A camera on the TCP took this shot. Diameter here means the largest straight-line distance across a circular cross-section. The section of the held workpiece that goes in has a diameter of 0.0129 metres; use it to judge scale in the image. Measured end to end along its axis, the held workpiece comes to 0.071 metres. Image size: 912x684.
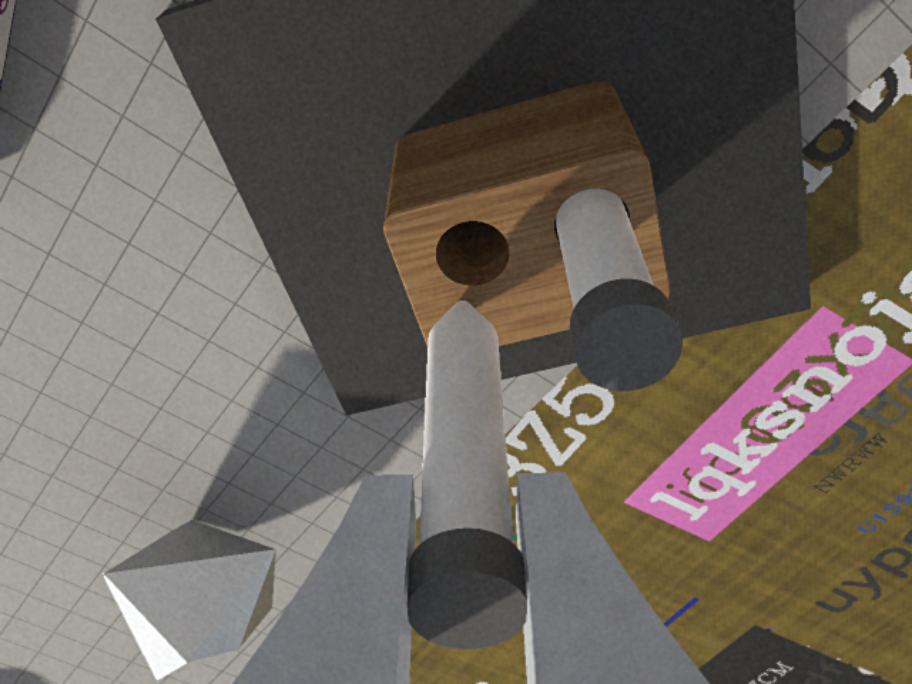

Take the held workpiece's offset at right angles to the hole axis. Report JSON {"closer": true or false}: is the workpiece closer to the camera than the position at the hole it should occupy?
{"closer": false}

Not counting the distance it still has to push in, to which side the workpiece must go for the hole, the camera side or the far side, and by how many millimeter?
To the camera side, 11.8 mm.

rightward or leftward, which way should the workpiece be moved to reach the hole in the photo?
rightward

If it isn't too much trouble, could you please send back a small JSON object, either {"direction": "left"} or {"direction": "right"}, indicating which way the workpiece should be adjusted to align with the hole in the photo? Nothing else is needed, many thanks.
{"direction": "right"}

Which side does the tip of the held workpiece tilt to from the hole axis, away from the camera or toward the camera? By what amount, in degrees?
0°
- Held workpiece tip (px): (462, 307)
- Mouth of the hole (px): (472, 254)
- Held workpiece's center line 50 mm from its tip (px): (465, 492)
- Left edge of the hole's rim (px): (435, 255)
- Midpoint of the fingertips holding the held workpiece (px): (465, 494)
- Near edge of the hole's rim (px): (471, 221)
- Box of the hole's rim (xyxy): [435, 221, 509, 285]
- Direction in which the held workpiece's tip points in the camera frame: [0.00, -0.58, 0.82]

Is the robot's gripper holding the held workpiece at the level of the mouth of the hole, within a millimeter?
Yes
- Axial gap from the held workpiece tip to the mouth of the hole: 0.2 mm
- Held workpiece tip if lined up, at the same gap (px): (472, 254)
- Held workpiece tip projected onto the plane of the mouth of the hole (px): (462, 307)
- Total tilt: 0°
